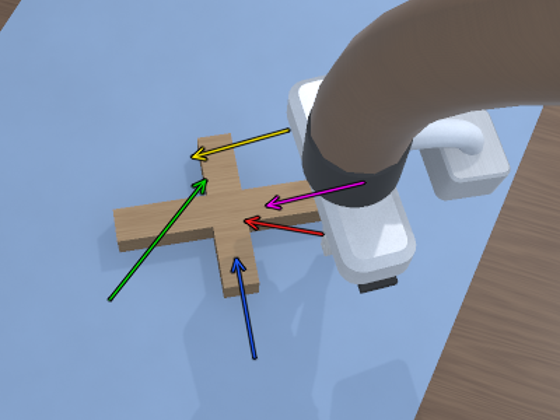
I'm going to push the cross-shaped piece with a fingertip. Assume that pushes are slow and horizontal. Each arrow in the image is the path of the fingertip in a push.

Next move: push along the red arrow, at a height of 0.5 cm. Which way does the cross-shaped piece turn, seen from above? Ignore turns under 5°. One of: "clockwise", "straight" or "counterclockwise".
counterclockwise
